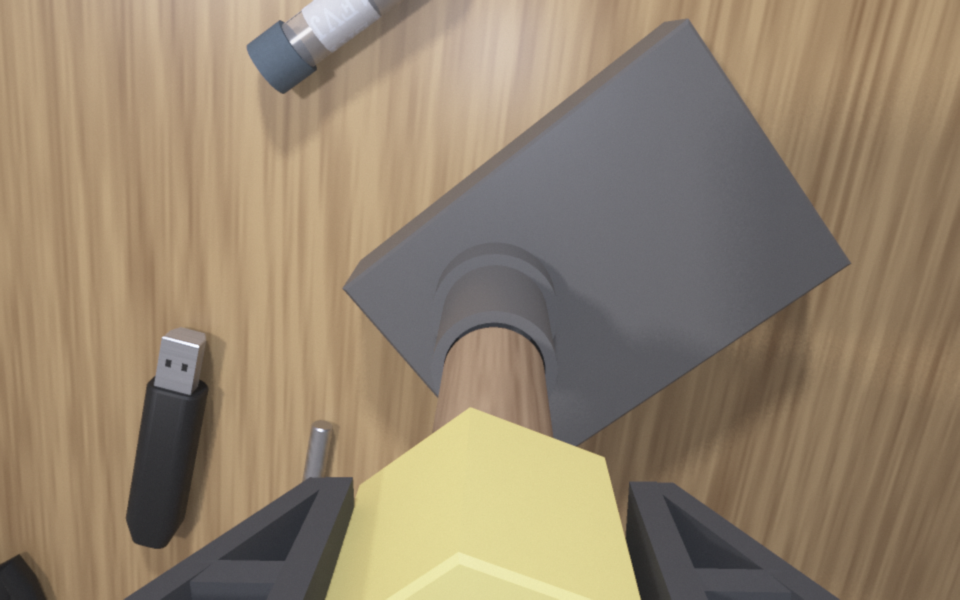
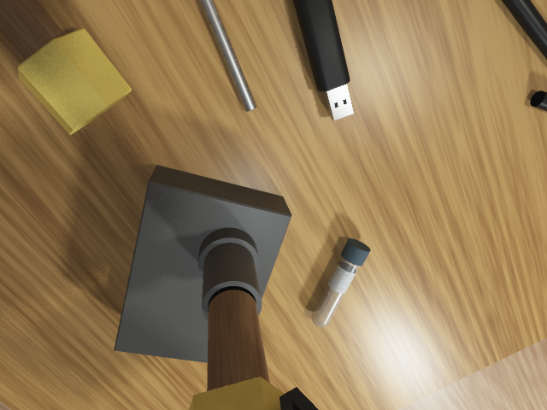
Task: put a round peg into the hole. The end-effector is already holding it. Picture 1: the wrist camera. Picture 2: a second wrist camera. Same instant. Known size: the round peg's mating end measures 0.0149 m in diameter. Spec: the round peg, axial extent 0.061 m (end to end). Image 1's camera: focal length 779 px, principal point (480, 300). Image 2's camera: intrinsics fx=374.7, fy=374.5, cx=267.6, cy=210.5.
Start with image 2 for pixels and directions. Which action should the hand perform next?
It's lined up and straight, so guide it straight in.
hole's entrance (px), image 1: (494, 370)
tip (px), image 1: (493, 375)
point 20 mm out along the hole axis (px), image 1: (493, 434)
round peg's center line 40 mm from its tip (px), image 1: (490, 539)
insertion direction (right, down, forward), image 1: [0.02, -0.31, 0.95]
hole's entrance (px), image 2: (232, 306)
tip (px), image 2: (232, 310)
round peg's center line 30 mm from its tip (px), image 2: (239, 390)
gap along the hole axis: 1.8 mm
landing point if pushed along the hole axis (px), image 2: (232, 306)
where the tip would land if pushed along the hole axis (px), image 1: (493, 370)
